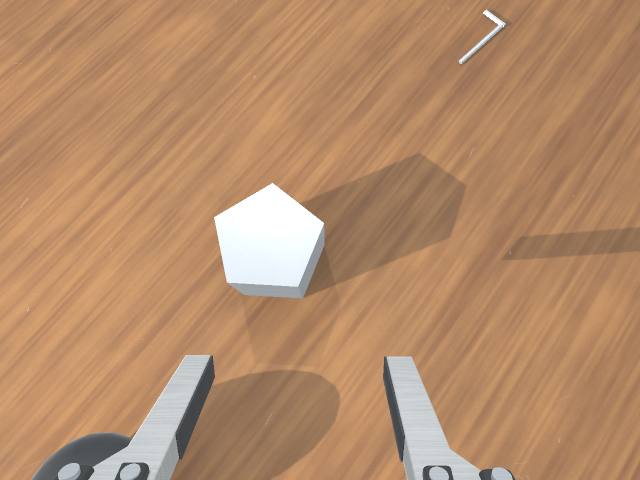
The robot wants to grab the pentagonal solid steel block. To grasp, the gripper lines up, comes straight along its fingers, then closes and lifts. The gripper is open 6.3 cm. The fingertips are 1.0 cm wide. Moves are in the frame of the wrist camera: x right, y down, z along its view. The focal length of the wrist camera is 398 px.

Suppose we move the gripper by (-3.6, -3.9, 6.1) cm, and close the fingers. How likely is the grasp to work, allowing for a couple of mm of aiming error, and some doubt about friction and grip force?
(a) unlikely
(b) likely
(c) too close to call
a
